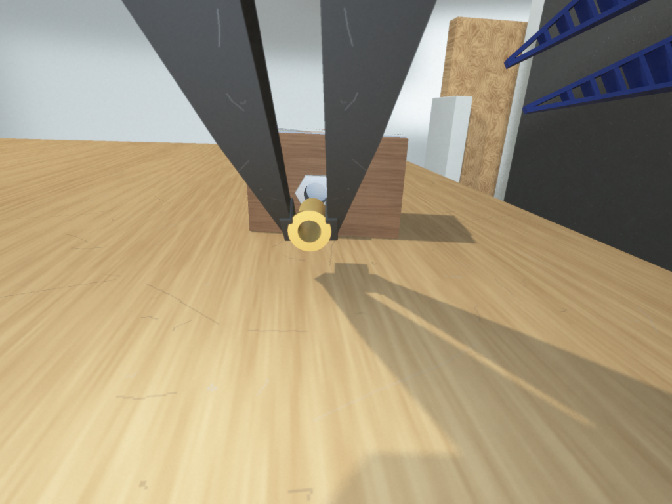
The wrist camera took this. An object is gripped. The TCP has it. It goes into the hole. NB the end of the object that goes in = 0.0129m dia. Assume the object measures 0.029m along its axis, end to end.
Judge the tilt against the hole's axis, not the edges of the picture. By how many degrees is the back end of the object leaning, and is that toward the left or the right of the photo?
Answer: 4°, toward the right.
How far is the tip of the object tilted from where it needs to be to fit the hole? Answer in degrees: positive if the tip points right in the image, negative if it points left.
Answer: -4°
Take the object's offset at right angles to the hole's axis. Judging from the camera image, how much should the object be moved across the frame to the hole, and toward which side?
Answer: 3 mm toward the left
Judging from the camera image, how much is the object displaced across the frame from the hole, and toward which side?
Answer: 3 mm toward the right
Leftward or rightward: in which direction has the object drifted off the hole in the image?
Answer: Rightward
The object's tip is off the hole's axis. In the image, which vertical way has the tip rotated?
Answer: Up
